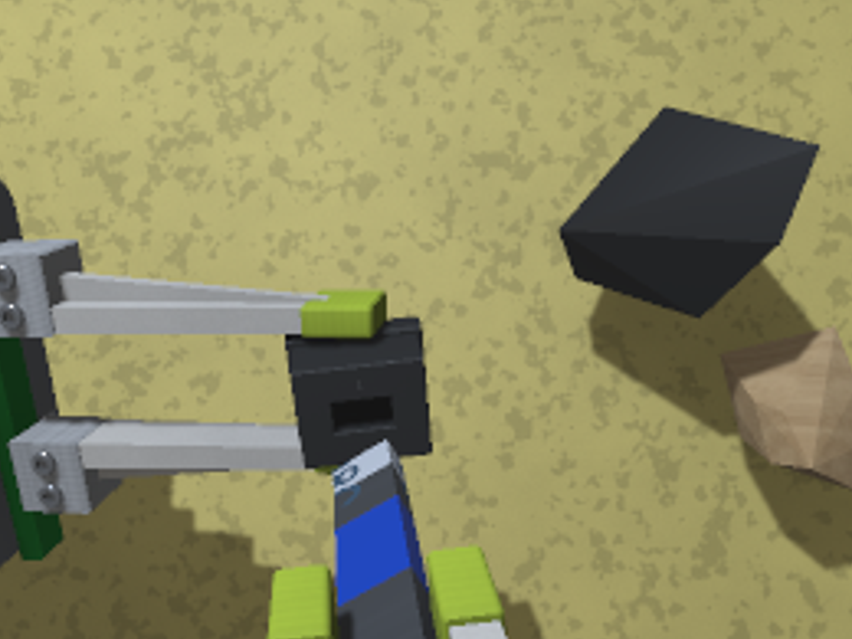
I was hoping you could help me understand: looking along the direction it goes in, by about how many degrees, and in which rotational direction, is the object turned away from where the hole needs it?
25° counterclockwise
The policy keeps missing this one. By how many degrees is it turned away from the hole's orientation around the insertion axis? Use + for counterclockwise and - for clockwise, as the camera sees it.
25°
